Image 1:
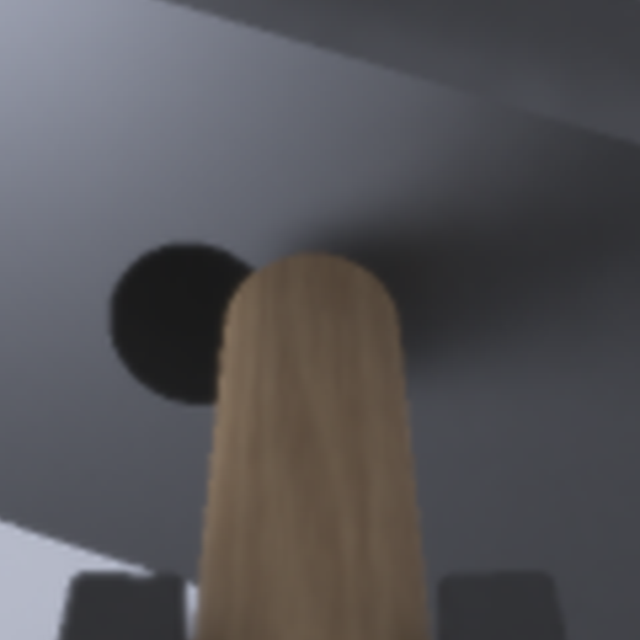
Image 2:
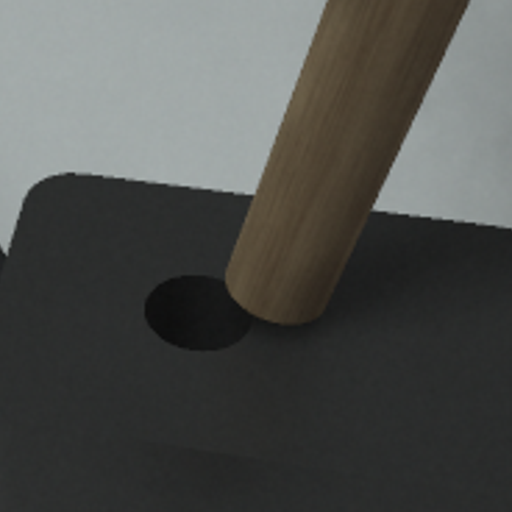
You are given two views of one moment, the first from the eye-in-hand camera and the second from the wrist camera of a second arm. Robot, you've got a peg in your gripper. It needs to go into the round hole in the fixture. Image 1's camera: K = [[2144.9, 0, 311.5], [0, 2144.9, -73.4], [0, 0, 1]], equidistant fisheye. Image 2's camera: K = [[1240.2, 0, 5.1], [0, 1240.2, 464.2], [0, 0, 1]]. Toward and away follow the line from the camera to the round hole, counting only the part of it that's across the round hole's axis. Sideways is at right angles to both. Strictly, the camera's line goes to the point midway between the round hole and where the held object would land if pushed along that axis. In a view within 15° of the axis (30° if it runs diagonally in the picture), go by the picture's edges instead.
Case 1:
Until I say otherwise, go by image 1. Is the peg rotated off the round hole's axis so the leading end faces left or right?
left
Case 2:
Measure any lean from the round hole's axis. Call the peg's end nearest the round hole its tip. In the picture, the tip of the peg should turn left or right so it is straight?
right
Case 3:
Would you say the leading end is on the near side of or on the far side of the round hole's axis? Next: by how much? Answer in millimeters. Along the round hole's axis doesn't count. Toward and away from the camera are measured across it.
4.9 mm to the near side
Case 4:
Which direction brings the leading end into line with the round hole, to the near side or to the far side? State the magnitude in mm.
4.9 mm to the far side
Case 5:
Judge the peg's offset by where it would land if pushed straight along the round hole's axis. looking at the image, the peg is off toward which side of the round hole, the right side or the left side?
the right side
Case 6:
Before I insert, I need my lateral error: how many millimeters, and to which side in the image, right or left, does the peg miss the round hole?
8.7 mm, right
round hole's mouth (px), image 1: [194, 325]
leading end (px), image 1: [312, 334]
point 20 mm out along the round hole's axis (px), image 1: [138, 427]
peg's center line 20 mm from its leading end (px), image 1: [312, 443]
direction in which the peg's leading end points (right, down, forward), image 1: [0.00, -0.19, 0.98]
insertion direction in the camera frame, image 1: [0.15, -0.19, 0.97]
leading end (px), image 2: [276, 287]
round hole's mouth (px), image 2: [198, 312]
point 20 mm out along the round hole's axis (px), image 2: [218, 188]
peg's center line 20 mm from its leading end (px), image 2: [329, 160]
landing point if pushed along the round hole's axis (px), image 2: [272, 303]
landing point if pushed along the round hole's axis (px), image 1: [317, 321]
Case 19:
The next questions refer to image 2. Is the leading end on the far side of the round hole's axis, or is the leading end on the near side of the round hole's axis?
far side
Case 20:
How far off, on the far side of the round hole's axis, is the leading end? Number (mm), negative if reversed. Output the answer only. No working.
3.9
